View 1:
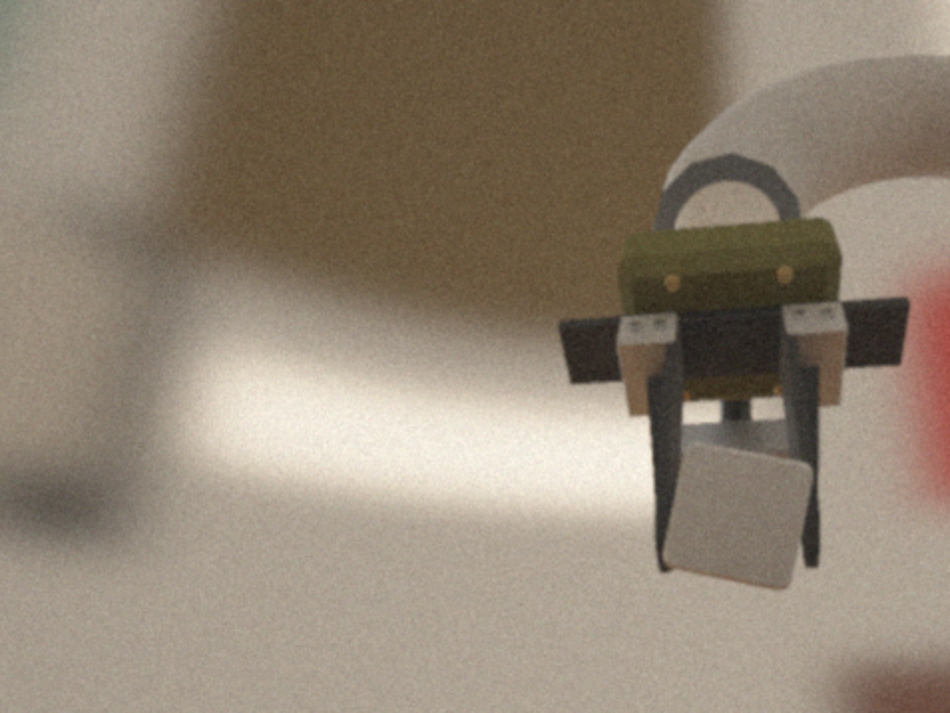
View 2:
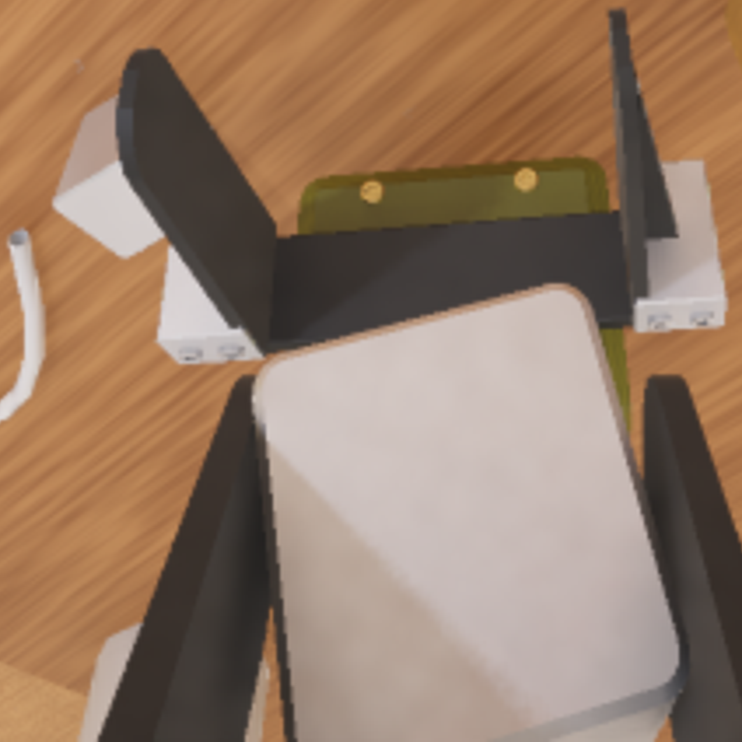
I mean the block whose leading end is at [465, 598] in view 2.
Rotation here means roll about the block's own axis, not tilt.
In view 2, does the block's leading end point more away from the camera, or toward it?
Away
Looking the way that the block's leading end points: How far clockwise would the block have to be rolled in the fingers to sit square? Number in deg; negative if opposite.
13.5
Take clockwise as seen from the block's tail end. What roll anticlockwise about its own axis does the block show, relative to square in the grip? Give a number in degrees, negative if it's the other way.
13.5
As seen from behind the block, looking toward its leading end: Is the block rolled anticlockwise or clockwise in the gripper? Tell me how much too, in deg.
Anticlockwise, 13.5 degrees
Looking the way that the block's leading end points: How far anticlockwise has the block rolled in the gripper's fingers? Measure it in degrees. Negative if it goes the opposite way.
13.5
